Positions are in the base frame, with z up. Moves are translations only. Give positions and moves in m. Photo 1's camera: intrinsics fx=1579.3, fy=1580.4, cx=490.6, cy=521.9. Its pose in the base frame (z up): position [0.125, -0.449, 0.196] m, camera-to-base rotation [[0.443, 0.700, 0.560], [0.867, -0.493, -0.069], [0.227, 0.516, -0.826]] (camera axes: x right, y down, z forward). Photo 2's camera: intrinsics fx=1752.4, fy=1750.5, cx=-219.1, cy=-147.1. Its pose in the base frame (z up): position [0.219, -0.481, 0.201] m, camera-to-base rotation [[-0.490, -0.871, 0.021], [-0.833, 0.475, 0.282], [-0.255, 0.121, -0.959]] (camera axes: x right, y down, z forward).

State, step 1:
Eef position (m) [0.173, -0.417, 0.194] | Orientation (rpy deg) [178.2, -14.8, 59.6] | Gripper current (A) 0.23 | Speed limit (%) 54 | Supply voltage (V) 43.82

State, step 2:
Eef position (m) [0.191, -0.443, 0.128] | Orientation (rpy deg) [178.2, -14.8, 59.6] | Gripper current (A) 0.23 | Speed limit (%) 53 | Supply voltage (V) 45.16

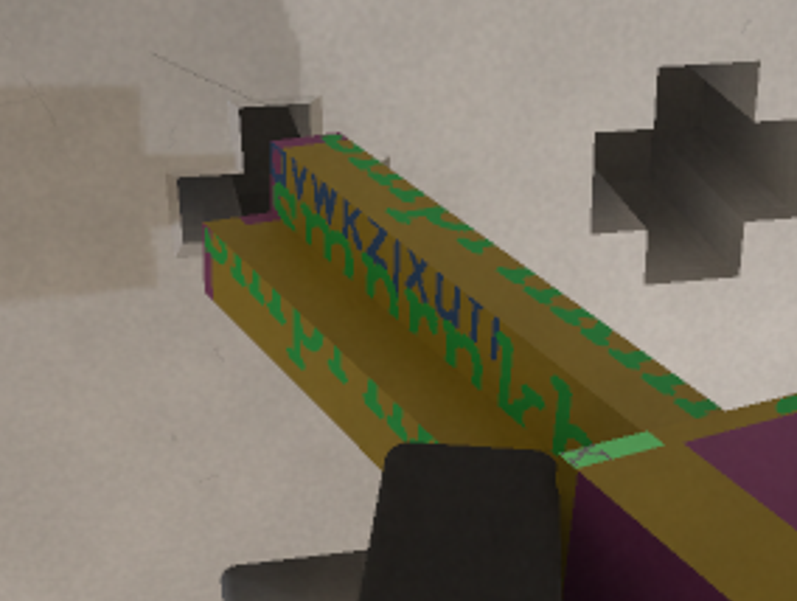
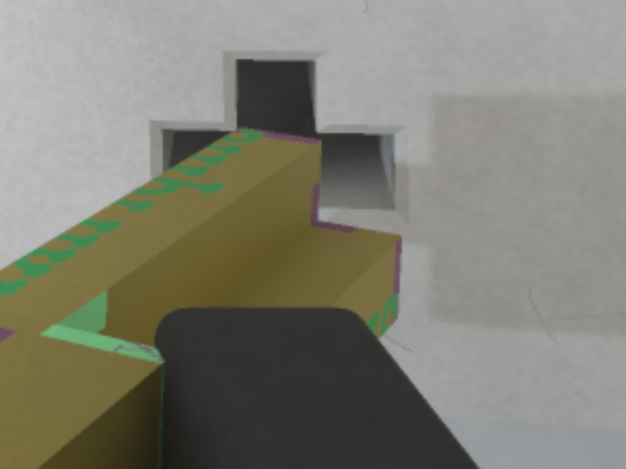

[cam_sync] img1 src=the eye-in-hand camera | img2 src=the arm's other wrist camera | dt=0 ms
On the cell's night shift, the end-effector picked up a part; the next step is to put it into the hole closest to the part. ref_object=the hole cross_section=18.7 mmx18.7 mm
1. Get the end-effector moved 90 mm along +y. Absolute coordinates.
[0.191, -0.353, 0.128]
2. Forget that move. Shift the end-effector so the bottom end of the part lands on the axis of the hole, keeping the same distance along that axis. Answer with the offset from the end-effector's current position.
[0.002, -0.001, 0.000]
